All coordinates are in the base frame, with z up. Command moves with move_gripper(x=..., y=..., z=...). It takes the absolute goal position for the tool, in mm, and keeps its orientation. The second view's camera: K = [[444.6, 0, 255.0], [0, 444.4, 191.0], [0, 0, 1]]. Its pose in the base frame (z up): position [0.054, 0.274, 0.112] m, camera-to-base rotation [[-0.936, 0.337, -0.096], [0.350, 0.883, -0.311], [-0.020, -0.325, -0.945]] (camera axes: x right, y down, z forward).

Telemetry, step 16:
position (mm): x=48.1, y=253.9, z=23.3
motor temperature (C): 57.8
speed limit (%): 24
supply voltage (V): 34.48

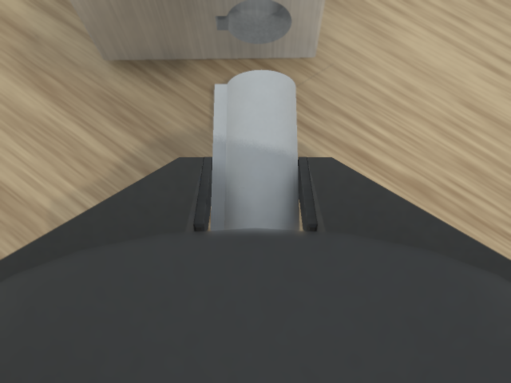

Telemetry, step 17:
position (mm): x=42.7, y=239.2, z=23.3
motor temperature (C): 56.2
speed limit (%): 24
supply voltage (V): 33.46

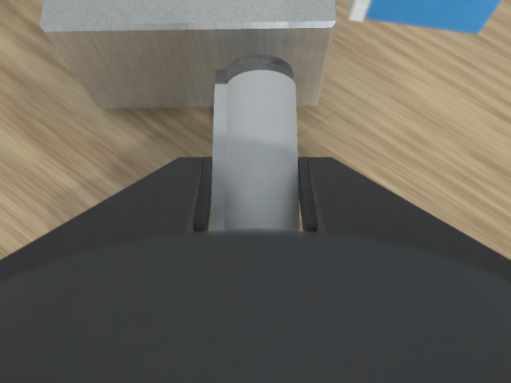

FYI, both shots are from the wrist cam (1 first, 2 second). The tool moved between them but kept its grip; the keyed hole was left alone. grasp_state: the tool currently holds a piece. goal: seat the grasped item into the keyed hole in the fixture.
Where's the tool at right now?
x=42.7, y=239.2, z=23.3
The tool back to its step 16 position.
move_gripper(x=48.1, y=253.9, z=23.3)
